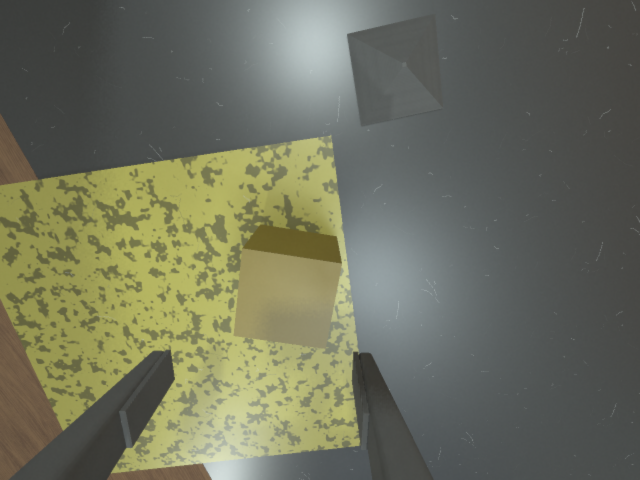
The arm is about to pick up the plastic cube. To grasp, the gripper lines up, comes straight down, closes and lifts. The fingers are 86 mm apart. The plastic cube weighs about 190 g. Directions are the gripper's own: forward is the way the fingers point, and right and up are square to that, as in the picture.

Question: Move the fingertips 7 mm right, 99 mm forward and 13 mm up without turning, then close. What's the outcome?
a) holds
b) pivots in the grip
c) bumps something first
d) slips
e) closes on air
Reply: a

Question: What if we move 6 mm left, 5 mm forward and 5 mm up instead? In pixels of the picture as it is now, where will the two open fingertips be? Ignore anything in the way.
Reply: [165, 348] and [340, 349]

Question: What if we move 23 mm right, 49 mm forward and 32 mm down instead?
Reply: [246, 356] and [377, 358]

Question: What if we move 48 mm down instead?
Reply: [184, 441] and [348, 443]

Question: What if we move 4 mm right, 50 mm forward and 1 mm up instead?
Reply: [214, 310] and [350, 311]

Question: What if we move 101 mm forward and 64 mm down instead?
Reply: [235, 348] and [337, 349]

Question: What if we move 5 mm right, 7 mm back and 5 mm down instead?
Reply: [177, 383] and [363, 385]

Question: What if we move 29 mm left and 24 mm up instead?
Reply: [103, 318] and [290, 320]

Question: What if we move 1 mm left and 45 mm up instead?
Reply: [158, 277] and [353, 280]
